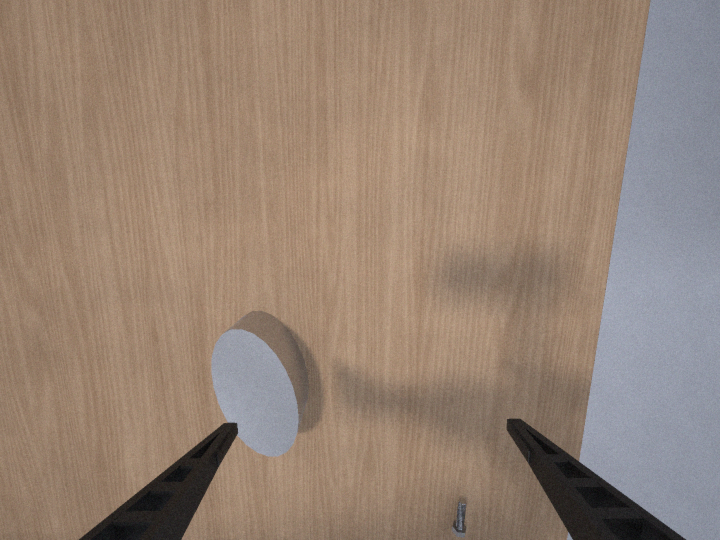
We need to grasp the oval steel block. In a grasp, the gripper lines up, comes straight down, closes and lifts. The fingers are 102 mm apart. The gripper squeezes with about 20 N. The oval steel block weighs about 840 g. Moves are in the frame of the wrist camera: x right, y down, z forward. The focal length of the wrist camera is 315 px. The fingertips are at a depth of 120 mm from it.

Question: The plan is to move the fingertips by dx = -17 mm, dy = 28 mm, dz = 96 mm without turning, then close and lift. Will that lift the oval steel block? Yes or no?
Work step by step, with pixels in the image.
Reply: Open fingertips: [267, 398] and [416, 396]
Their height above the table: 9 mm
Way in: a finger hits the oval steel block at [253, 420].
Answer: No
